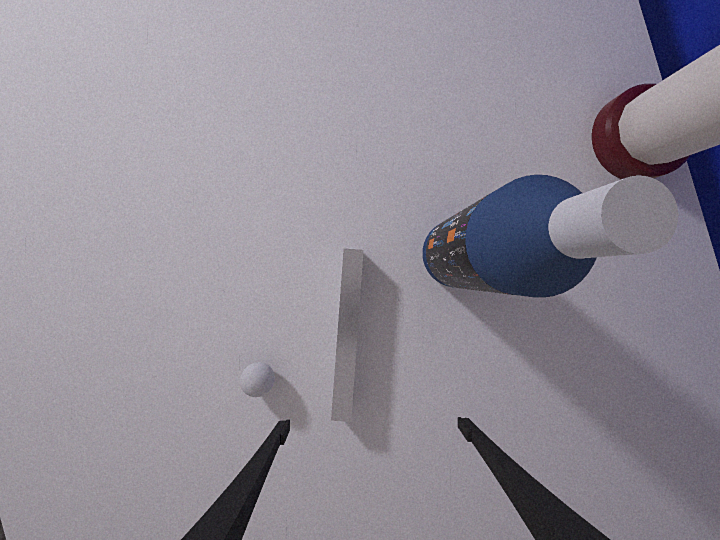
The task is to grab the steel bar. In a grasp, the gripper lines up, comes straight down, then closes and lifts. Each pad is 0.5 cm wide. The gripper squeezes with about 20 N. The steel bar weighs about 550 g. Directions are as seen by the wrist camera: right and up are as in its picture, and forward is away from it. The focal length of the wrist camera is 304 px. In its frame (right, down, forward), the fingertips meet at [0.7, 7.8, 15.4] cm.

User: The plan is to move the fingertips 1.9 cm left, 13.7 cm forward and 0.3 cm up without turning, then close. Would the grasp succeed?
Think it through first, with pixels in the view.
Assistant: Open fingertips: [303, 348] and [392, 347]
Their height above the table: 0.7 cm
Way in: clear.
The fingers overlap it by 1.8 cm from their tips.
Width at the pads: 1.8 cm
Once gripped, the pads press on it head-on.
Weight: about 550 g
Center of mass: [347, 332], 1.7 cm horizontally from the middle of where it's gripped
The pads can hold that.
Answer: Yes
